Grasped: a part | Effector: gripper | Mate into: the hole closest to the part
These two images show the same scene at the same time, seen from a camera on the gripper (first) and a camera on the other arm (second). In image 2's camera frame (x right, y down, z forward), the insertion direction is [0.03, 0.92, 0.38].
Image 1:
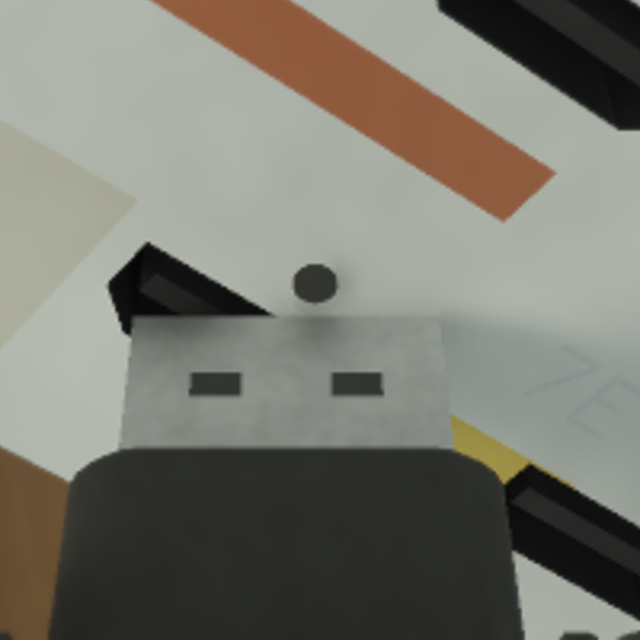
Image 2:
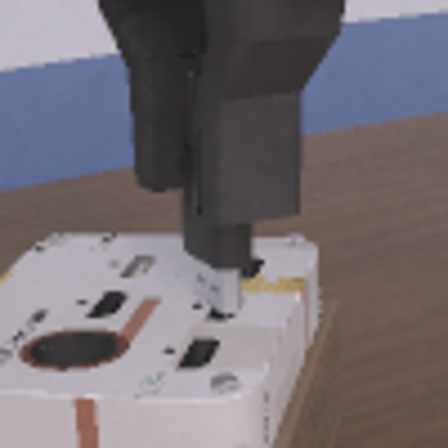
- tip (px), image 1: (286, 348)
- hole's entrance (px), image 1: (243, 350)
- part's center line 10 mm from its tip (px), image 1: (286, 529)
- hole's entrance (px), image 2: (225, 307)
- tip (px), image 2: (219, 303)
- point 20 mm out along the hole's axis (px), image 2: (221, 205)
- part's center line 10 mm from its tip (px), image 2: (217, 252)
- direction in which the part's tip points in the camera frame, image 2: [0.02, 0.93, 0.37]
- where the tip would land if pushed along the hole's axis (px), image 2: (219, 304)
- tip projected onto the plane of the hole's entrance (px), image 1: (286, 345)
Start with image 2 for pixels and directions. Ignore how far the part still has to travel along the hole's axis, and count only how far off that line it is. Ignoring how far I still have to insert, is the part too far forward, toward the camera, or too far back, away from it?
It's too far back.
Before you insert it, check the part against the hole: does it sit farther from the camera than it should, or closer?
Farther
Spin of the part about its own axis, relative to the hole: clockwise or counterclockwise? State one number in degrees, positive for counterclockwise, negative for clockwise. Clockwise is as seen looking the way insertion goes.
+37
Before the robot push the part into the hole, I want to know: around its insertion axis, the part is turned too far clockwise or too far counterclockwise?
Too far counterclockwise
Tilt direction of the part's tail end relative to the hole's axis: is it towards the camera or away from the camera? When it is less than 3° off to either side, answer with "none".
none
